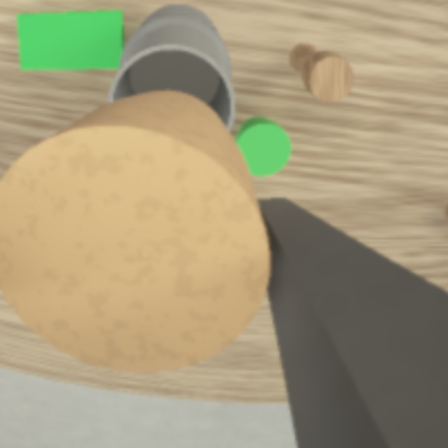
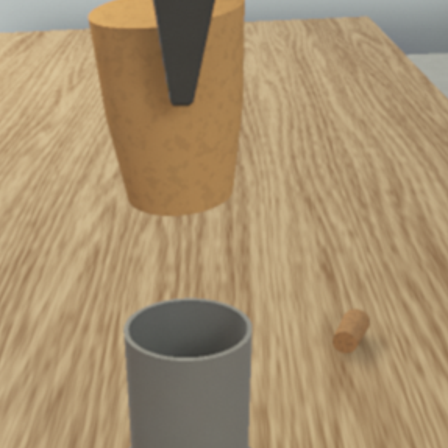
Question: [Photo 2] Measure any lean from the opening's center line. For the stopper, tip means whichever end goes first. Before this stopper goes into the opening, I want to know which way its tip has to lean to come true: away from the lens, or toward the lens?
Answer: Toward the lens
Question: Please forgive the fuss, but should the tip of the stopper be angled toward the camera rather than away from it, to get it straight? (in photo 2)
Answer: Yes
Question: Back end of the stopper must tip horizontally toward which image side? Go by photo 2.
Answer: Right
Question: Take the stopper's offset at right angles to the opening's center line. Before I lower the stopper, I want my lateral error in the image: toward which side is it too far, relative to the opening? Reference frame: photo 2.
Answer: The left.
